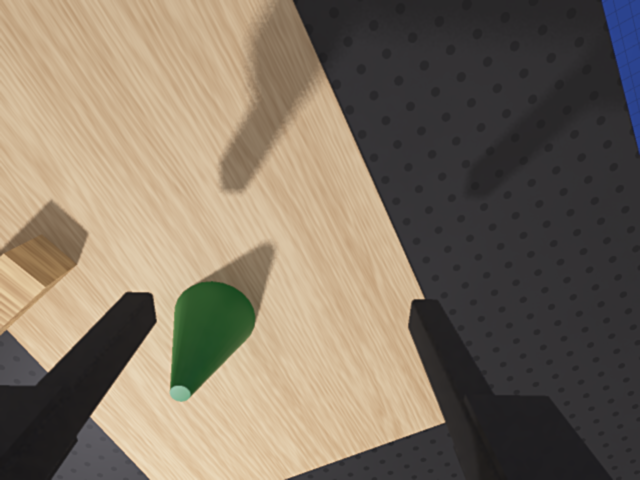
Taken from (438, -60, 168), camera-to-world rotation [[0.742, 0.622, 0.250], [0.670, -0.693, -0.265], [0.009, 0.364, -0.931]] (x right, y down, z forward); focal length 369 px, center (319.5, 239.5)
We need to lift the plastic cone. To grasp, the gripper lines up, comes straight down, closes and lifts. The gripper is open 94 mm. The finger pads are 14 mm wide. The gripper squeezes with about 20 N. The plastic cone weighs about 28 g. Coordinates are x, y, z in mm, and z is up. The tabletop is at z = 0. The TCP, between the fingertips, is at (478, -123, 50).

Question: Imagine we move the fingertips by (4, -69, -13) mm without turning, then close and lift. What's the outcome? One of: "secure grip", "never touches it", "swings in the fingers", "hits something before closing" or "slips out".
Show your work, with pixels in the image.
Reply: Open fingertips: (90, 394) and (297, 398)
Their height above the table: 36 mm
Way in: clear.
Between the pads: nothing. They close 2 mm to the side of it.
Answer: never touches it

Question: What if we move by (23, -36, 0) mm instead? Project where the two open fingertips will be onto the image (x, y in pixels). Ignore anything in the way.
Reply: (155, 397) and (384, 401)

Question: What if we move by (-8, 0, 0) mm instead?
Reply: (137, 295) and (394, 301)

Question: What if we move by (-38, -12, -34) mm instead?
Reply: (97, 234) and (311, 240)

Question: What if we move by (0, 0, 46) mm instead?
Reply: (81, 405) and (451, 412)

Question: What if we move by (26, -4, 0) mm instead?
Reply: (206, 353) and (446, 358)

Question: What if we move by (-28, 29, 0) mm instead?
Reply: (131, 201) and (415, 210)

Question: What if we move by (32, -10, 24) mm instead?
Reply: (193, 420) and (470, 425)

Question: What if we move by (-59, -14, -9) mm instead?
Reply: (5, 227) and (266, 234)
